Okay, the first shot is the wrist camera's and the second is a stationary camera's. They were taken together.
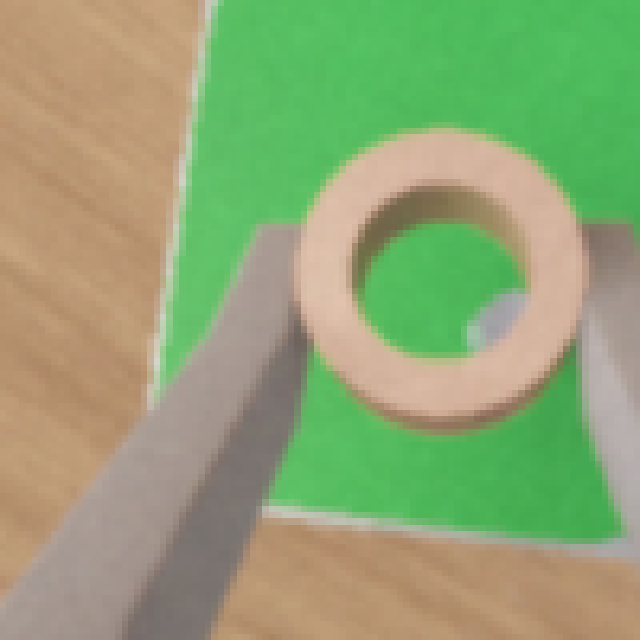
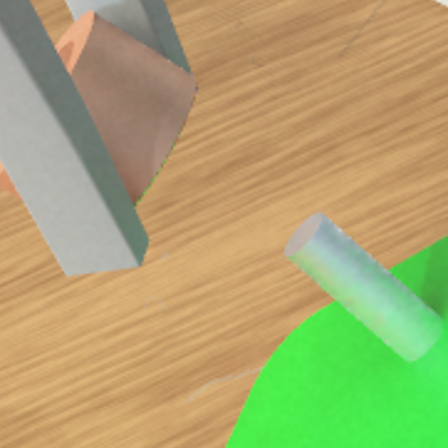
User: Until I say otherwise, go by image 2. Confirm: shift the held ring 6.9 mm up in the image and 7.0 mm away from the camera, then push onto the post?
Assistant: Not yet. Tilt the held ring's tail end 8° up in the image, pivoting on its leading end. Then make that move, and slide it straight on.
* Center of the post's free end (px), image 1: (516, 327)
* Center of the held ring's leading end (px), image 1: (445, 304)
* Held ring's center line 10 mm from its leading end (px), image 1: (442, 285)
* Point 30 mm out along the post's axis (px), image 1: (544, 312)
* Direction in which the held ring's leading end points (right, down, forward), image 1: [0.01, 0.24, 0.97]
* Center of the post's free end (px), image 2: (303, 234)
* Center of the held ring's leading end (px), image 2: (142, 159)
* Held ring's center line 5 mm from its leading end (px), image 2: (112, 140)
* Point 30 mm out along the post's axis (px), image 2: (149, 99)
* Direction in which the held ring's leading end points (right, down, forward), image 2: [0.82, 0.51, 0.24]
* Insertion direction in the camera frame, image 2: [0.73, 0.63, 0.25]
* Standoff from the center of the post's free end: 26.7 mm
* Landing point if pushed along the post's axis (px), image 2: (283, 280)
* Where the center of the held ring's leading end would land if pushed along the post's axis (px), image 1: (432, 319)

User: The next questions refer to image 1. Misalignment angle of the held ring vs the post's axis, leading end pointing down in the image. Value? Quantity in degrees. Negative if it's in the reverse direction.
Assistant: 7

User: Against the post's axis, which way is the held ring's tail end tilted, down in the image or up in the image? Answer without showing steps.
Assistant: Up
